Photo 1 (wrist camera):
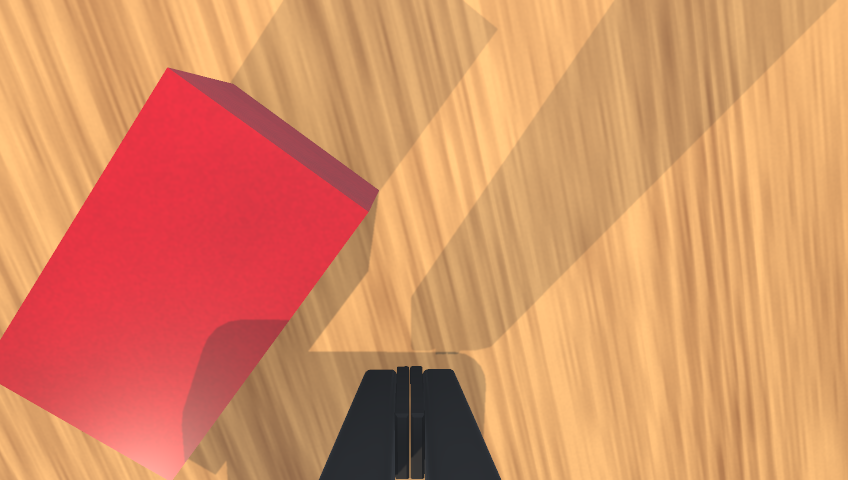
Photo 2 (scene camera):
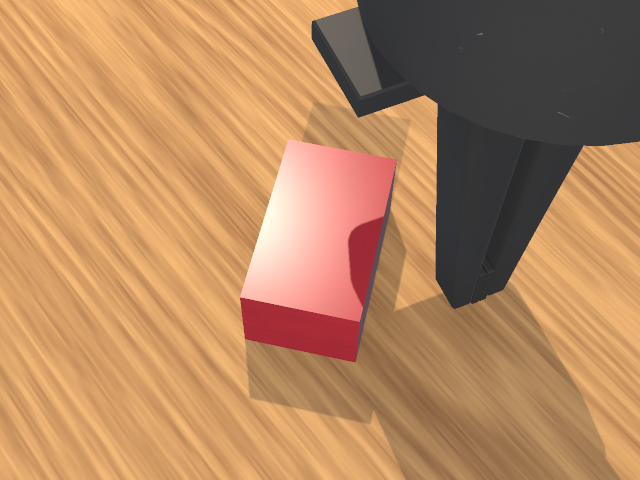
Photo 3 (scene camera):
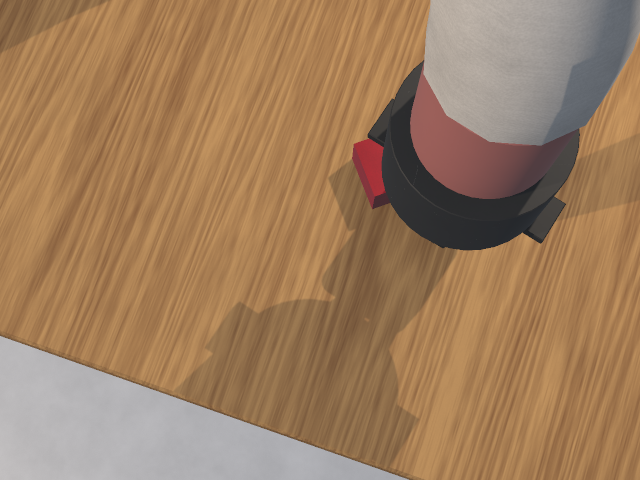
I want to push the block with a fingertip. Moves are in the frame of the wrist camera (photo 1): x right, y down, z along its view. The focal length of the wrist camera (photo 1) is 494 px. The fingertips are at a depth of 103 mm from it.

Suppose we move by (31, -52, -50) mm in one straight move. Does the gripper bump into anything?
No.
